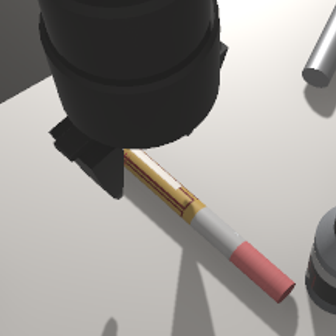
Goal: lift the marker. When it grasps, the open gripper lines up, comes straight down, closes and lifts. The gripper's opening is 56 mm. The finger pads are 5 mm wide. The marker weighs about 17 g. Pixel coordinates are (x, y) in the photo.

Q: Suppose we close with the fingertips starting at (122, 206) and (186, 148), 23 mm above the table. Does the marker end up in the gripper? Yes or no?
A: No
